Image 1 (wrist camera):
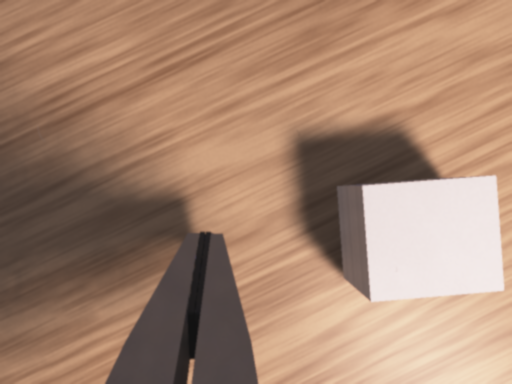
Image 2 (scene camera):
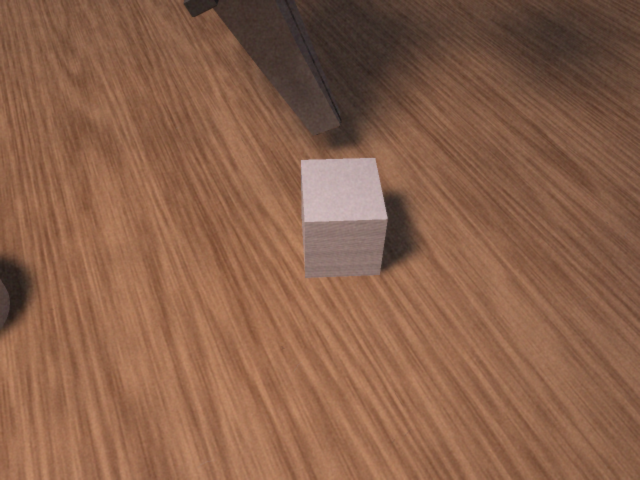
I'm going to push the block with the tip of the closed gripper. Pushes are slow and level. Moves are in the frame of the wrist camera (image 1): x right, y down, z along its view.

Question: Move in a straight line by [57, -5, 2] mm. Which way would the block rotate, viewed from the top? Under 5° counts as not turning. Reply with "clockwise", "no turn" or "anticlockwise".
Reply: no turn
